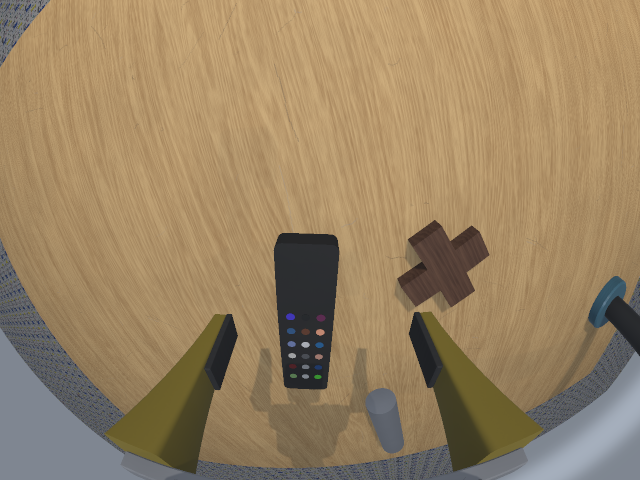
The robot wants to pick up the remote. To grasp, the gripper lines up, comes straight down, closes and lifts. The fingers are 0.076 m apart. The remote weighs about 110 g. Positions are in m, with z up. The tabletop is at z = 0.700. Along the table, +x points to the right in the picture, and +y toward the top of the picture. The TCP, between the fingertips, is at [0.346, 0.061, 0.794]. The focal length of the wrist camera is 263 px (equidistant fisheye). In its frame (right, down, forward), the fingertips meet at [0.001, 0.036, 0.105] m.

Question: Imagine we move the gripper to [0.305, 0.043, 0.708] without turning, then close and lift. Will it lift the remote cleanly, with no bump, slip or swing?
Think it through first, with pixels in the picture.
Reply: Open fingertips: [219, 262] and [318, 262]
Their height above the table: 0.008 m
Way in: a finger hits the remote at [321, 276].
Answer: No
